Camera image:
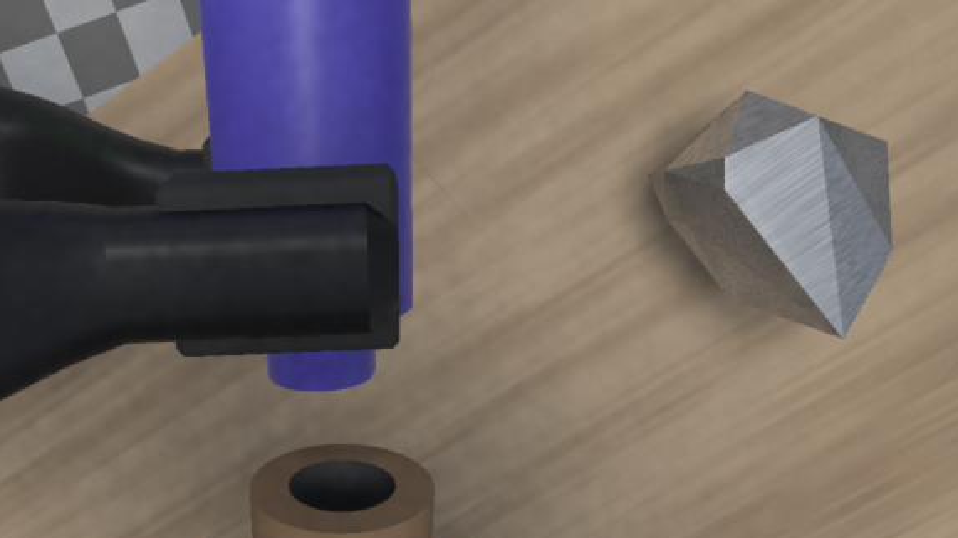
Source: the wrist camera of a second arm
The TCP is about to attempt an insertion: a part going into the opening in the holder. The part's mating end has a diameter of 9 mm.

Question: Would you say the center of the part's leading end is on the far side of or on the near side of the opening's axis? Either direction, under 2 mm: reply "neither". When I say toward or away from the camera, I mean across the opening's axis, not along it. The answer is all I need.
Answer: neither
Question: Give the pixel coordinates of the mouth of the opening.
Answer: [341, 484]
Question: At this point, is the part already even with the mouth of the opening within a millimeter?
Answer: No
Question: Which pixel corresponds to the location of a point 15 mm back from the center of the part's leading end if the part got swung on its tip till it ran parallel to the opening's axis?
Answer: [319, 188]
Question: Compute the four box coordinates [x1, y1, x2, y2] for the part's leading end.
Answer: [270, 360, 373, 391]
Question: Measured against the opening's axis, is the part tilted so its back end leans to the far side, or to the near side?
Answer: Far side
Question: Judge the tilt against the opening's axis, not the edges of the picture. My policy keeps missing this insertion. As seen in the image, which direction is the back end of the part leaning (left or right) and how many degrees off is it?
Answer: Left, 2 degrees
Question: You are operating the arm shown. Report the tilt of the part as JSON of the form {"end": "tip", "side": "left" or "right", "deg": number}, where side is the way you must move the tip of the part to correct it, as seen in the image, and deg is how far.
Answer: {"end": "tip", "side": "left", "deg": 2}
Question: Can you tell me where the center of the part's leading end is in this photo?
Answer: [321, 374]
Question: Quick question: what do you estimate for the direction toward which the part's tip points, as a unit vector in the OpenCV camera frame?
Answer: [0.04, 0.93, 0.37]
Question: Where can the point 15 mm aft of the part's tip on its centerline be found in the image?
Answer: [313, 186]
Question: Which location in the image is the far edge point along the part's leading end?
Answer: [322, 360]
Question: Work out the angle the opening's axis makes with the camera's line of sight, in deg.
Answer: 61
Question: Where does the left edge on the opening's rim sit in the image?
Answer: [288, 485]
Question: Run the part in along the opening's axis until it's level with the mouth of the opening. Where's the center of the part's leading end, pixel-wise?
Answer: [323, 484]
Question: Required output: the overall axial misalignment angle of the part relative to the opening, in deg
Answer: 5
